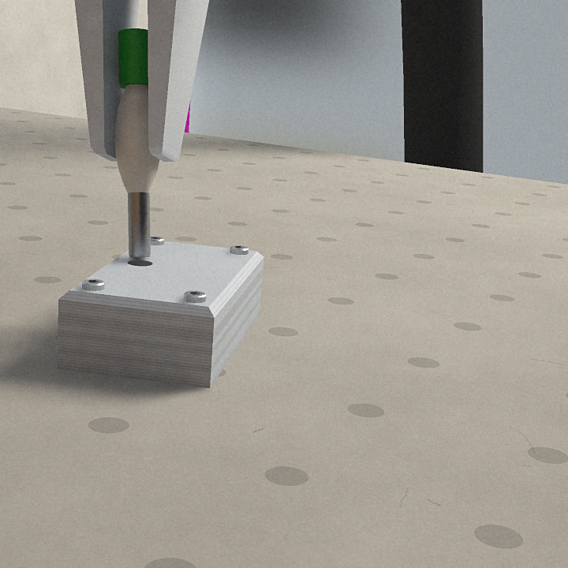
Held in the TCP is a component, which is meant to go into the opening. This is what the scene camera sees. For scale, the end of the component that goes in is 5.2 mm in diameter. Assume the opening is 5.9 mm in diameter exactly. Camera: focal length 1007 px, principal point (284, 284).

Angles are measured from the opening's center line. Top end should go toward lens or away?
toward

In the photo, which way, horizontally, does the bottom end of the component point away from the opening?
Right

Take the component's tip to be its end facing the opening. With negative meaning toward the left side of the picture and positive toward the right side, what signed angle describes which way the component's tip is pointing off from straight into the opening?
+3.4°

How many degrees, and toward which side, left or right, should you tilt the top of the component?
3.4 degrees, right

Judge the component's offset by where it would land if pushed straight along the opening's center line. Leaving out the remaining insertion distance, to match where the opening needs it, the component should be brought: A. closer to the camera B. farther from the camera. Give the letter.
A

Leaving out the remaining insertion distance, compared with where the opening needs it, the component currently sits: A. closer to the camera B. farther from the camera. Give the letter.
B

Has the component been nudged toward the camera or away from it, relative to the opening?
Away from it
